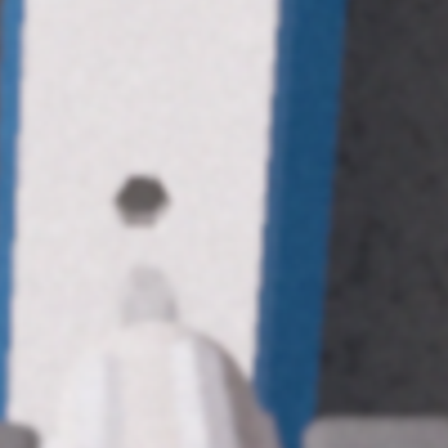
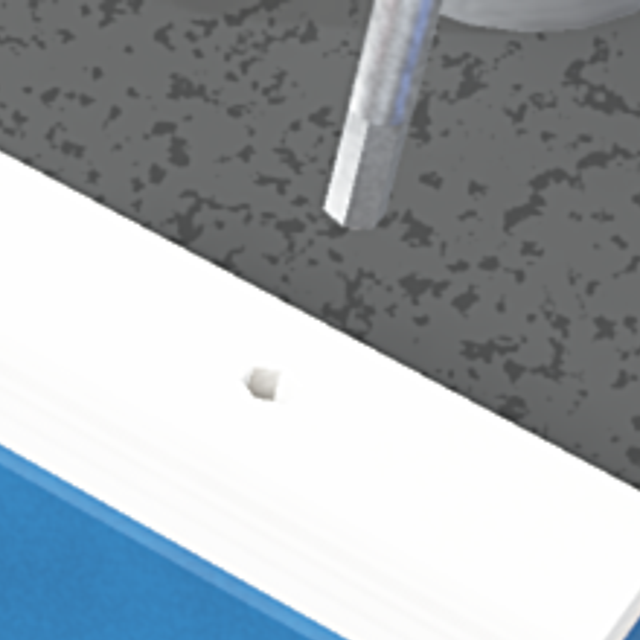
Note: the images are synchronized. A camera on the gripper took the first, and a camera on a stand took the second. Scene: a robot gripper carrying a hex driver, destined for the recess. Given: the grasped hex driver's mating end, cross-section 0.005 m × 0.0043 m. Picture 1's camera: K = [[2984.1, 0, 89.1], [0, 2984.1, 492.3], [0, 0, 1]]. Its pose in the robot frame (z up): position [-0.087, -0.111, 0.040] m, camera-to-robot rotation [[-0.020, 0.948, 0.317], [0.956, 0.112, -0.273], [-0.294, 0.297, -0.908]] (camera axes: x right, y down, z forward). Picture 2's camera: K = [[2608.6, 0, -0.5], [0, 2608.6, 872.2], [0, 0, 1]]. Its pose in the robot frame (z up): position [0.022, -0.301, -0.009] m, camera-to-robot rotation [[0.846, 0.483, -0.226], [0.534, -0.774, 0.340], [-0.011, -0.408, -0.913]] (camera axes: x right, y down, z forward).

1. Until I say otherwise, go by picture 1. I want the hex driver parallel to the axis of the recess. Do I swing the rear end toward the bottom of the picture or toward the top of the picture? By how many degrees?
3° down
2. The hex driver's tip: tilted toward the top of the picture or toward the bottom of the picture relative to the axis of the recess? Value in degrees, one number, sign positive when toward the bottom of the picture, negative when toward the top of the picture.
3
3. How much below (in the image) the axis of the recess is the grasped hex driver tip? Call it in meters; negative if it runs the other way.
0.0026
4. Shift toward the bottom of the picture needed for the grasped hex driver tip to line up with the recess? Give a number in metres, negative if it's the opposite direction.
-0.0026
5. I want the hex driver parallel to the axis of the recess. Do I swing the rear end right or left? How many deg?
1° left
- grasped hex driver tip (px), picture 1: (146, 292)
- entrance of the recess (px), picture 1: (143, 202)
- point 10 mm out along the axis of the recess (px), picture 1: (144, 231)
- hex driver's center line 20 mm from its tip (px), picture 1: (151, 350)
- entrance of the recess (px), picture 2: (270, 382)
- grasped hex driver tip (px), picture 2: (354, 214)
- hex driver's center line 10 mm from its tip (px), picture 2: (381, 107)
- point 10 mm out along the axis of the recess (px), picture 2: (297, 291)
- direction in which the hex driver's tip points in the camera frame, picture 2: [-0.11, 0.64, 0.76]
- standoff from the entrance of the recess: 0.0194 m
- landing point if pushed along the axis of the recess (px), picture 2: (296, 395)
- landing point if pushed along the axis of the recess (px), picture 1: (143, 233)
